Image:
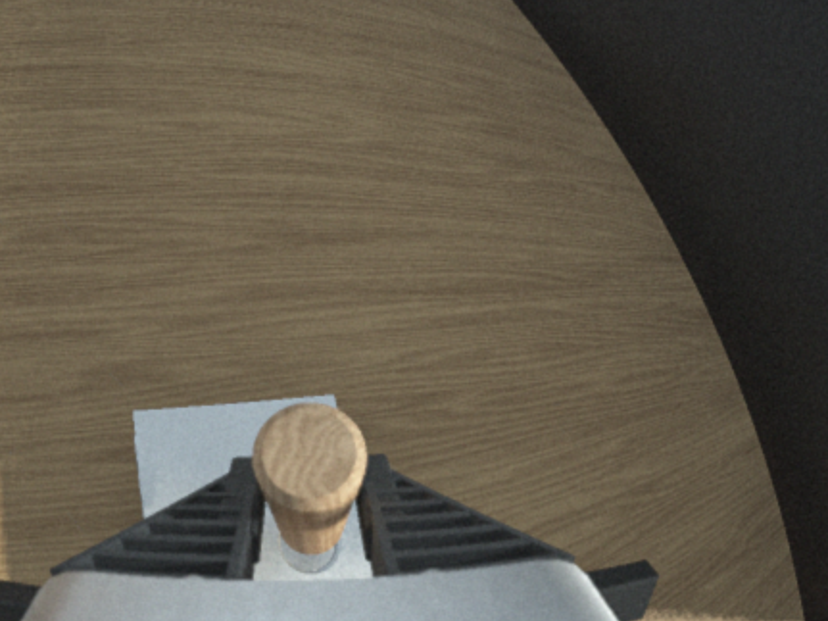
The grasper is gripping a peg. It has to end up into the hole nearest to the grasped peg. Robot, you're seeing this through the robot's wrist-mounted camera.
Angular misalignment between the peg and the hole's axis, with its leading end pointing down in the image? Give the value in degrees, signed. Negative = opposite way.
8

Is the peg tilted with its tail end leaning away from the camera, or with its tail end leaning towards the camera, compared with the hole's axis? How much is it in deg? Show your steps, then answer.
Leading end at [311, 524]
50 mm back along its center line: [310, 491]
If it were straight, that would be at [371, 497]
The difference has a component of 51.3 px towards the camera
At about 3.9 px/mm, that's 51.3 / 3.9 = 13.2 mm
Its tail end leans asin(13.2 / 50) = 15° that way, so its leading end points away from the camera
Answer: 15 degrees towards

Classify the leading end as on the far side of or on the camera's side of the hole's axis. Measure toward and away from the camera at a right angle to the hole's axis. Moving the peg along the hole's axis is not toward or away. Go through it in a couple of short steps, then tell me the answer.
Leading end at [311, 524], hole at [310, 541]
Gap along the axis ≈ 30.8 mm
Pushed straight in, it lands at [287, 533]
Its miss has a component of 18.6 px towards the camera
Scale that way ≈ 2.53 px/mm
Offset = 18.6 / 2.53 = 7.4 mm
Answer: Camera's side
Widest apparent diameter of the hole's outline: 59 px
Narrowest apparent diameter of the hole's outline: 57 px
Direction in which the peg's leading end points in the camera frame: [-0.03, 0.49, 0.87]
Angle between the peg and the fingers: 44 degrees
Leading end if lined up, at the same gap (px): [337, 532]
